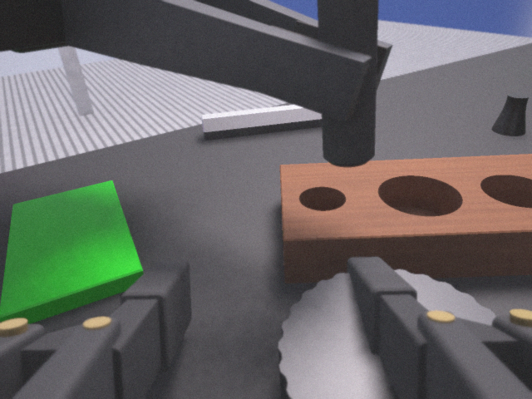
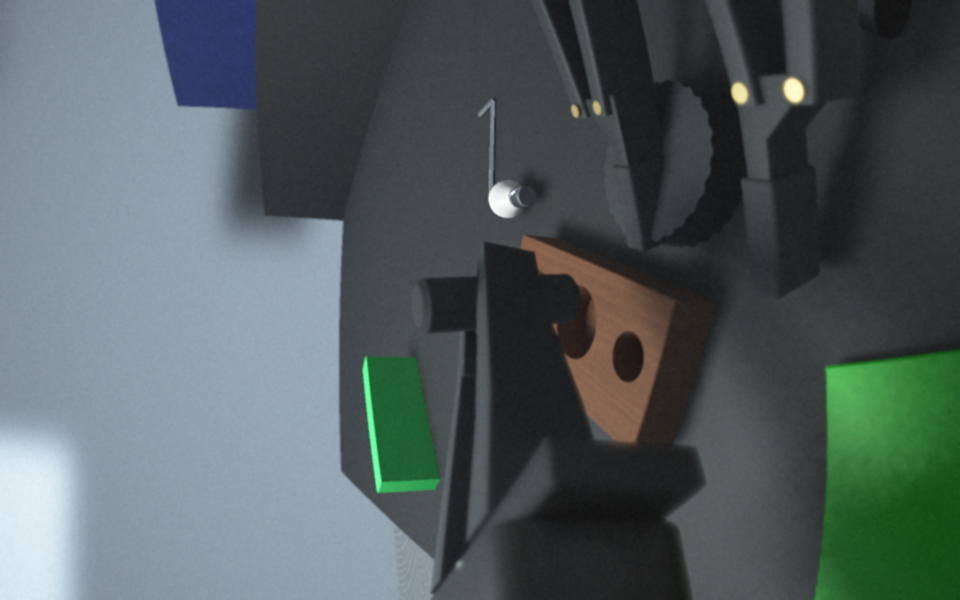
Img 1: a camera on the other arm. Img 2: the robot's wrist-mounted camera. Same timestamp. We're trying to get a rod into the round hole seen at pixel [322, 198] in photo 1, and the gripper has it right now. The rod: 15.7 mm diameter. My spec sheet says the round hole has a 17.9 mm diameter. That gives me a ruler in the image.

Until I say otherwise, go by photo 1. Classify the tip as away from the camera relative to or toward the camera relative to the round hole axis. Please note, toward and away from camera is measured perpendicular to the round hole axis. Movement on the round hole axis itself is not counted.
Toward
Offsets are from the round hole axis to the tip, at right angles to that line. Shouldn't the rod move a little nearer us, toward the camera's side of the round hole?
No
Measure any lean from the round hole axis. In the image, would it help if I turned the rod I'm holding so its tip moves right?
No
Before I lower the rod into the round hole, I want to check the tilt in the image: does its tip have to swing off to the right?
No
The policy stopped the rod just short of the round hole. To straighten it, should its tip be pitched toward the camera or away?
Its tip should be pitched away from the camera.
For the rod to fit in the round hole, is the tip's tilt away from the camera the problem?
No
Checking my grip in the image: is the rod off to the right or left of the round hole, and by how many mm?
Right, 8.3 mm
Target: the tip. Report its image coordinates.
(348, 160)
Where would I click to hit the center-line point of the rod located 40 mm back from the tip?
(347, 18)
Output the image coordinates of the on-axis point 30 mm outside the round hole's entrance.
(324, 123)
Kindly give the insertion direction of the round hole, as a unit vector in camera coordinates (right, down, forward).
[0.05, 0.85, 0.53]
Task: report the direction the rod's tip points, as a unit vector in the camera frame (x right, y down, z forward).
[0.10, 0.89, 0.45]
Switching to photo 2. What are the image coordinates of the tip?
(570, 297)
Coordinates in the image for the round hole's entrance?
(627, 356)
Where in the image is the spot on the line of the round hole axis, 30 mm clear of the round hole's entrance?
(553, 357)
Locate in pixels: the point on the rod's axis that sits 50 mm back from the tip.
(417, 306)
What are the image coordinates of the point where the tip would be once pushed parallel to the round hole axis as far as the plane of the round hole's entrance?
(630, 301)
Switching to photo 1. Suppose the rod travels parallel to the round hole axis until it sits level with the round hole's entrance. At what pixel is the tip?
(344, 225)
